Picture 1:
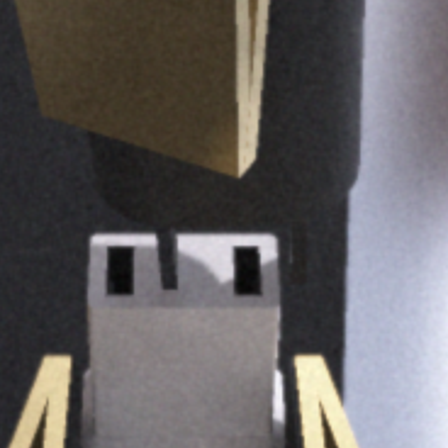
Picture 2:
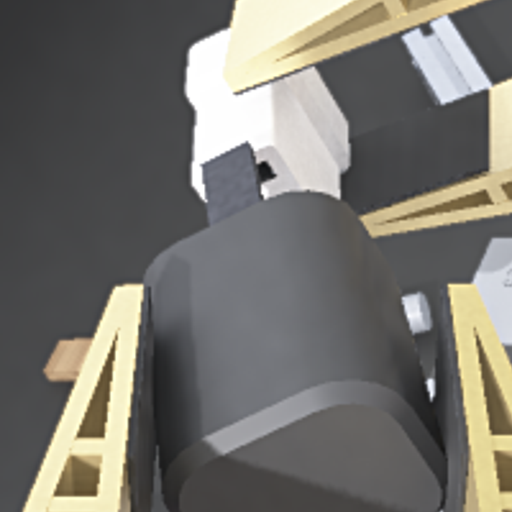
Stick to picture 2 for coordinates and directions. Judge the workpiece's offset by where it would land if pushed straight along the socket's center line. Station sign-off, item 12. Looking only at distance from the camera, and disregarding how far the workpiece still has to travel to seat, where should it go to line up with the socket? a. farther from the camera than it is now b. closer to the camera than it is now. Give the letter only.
a
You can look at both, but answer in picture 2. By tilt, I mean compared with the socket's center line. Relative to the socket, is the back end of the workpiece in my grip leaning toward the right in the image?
Yes
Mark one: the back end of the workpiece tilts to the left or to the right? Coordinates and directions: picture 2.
right
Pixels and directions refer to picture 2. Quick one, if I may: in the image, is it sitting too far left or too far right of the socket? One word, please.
left
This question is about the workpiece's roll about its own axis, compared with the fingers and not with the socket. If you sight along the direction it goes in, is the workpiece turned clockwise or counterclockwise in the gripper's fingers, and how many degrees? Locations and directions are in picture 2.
Counterclockwise, 26.9 degrees
